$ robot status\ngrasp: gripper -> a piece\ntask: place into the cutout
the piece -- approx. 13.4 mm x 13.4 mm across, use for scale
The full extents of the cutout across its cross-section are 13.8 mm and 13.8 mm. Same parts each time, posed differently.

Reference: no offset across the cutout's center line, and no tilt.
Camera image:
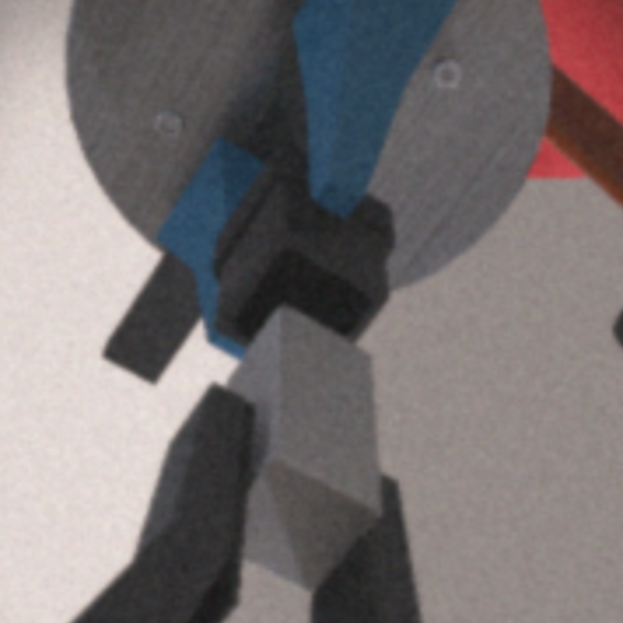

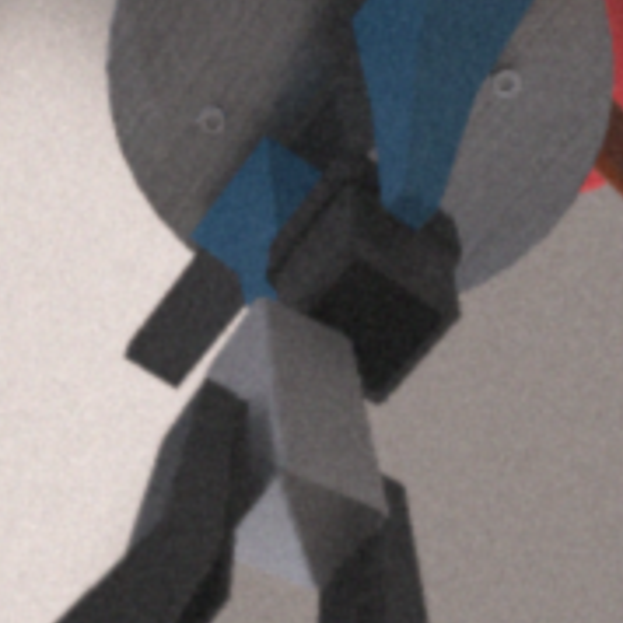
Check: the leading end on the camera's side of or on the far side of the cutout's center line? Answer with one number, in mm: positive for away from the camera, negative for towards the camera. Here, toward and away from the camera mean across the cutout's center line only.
1

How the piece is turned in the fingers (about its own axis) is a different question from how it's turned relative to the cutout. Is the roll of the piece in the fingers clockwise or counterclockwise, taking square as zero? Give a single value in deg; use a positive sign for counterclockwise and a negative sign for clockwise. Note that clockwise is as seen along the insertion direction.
0

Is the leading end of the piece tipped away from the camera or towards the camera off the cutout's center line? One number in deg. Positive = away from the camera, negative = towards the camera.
-5

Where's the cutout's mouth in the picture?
[367, 327]

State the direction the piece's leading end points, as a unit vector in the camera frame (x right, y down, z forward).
[-0.11, -0.65, 0.75]

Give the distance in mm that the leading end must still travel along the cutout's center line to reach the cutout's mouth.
6 mm

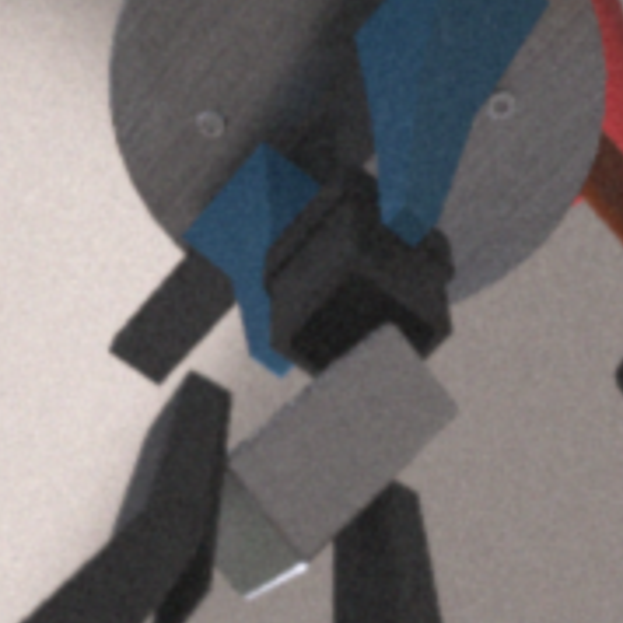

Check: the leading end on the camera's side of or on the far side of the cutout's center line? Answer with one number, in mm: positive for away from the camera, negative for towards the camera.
0

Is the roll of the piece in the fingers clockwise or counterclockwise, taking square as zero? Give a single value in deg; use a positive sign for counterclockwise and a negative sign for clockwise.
-3

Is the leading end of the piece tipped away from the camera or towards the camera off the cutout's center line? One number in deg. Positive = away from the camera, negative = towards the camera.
-2

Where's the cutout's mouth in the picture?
[360, 338]

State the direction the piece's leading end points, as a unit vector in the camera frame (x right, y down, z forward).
[0.56, -0.54, 0.62]

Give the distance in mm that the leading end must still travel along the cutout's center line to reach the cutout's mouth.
13 mm

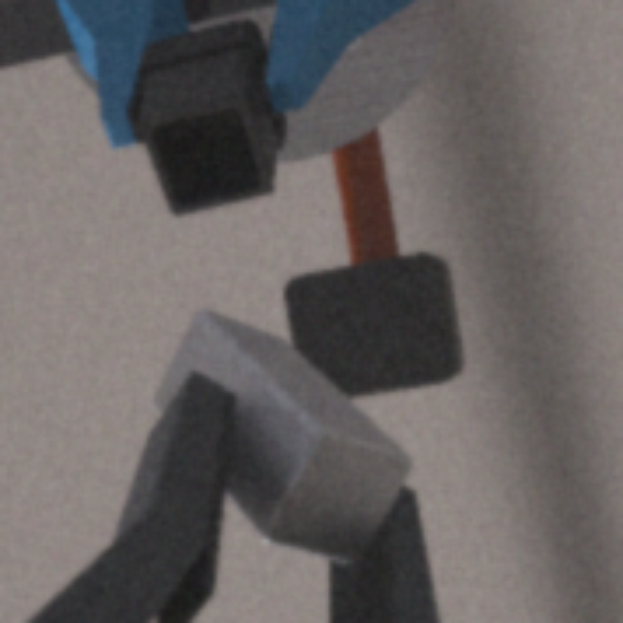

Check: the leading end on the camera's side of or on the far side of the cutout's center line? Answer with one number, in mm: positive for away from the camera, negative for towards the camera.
-2

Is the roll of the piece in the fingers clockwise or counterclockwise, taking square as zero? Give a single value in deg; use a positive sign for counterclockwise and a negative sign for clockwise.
5

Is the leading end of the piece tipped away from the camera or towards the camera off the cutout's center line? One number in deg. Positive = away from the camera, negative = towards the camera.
12

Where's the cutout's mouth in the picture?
[207, 158]

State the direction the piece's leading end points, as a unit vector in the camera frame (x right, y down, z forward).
[-0.46, -0.49, 0.74]

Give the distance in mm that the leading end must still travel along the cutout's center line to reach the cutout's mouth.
57 mm

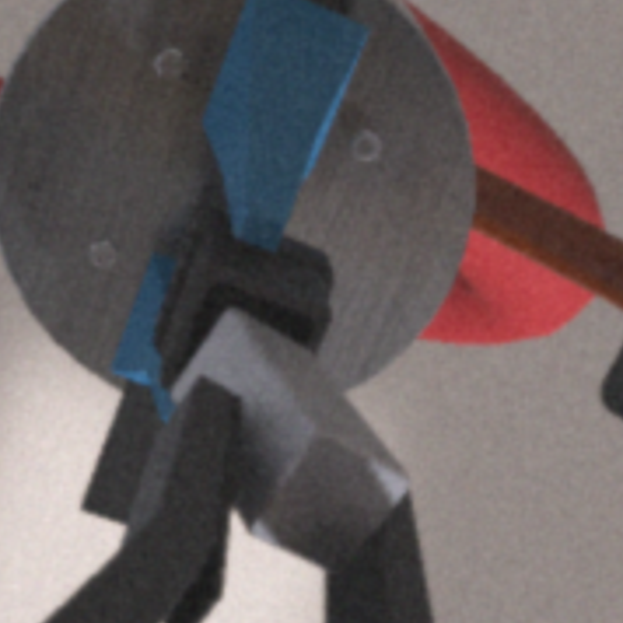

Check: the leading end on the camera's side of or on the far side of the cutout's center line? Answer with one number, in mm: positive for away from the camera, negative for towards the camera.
2

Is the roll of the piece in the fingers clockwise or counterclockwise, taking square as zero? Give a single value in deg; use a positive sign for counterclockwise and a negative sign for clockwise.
-4

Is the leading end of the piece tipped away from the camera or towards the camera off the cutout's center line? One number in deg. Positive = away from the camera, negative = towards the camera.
-8

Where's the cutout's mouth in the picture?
[245, 349]

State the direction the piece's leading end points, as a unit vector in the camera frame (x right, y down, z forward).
[-0.34, -0.50, 0.80]

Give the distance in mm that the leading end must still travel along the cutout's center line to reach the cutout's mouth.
5 mm

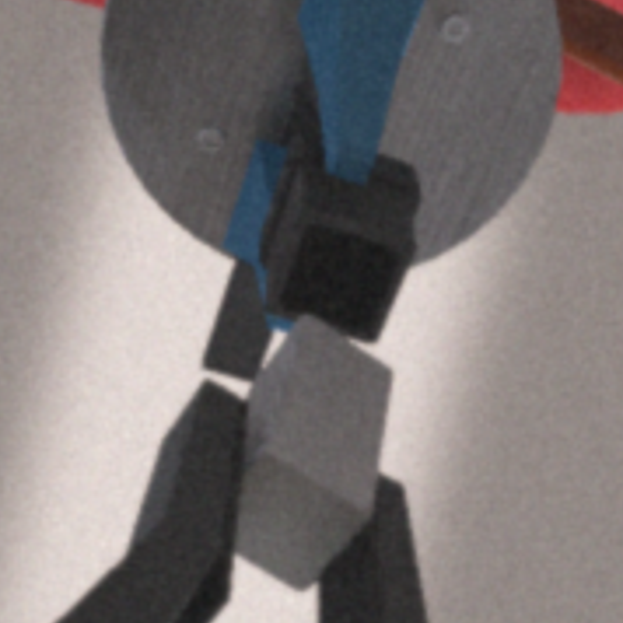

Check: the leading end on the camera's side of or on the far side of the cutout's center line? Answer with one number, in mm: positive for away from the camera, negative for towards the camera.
-1

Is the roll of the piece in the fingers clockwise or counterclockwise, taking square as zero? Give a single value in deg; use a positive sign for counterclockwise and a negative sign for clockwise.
0

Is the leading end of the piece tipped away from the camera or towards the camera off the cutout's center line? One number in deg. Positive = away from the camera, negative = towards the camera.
3

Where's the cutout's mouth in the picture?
[339, 279]

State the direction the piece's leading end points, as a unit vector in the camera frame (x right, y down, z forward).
[0.12, -0.54, 0.84]

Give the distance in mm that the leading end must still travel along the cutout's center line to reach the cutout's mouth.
28 mm

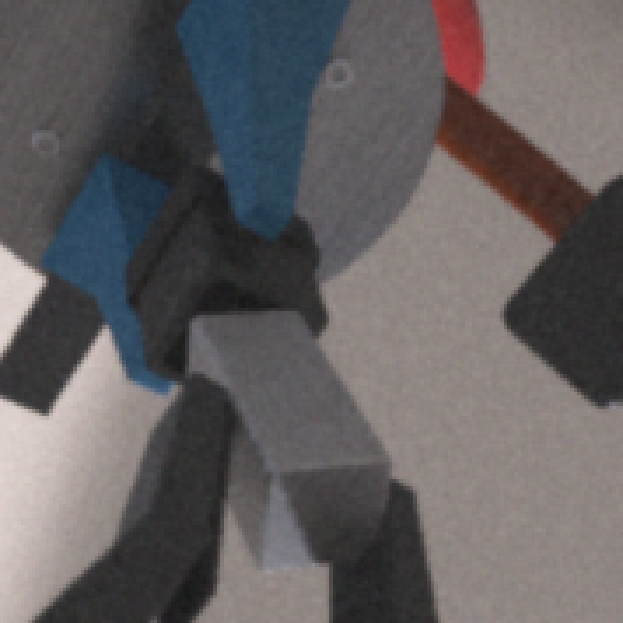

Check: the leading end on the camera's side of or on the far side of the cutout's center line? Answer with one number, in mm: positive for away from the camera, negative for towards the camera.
0

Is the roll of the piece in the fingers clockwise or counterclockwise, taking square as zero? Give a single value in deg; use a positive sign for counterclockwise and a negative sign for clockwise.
28

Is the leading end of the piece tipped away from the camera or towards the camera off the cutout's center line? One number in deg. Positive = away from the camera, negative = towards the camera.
-2

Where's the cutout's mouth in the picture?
[237, 344]

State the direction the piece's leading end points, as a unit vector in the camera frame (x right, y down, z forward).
[-0.32, -0.58, 0.75]

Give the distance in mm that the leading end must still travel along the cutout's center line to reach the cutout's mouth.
4 mm

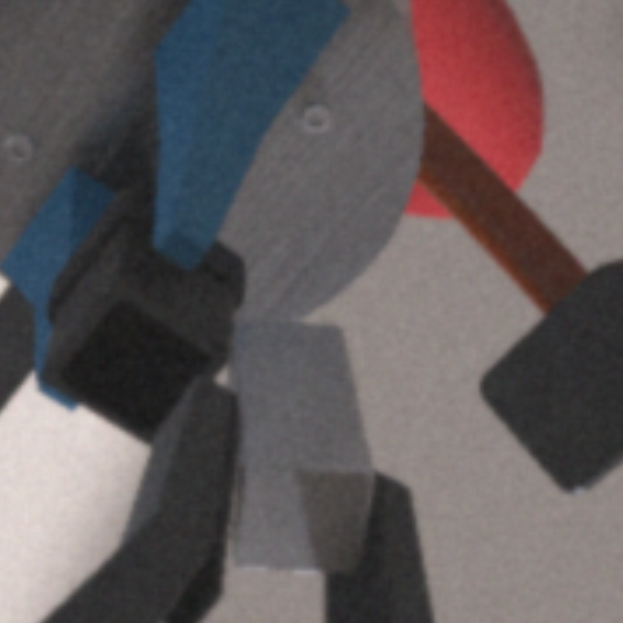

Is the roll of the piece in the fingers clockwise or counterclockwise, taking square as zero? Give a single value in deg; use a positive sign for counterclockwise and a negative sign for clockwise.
27

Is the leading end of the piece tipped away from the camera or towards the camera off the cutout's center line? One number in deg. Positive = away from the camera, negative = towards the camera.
1

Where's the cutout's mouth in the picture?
[135, 368]

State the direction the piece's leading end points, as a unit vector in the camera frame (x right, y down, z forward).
[-0.09, -0.57, 0.82]

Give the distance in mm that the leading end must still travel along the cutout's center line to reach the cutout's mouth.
1 mm
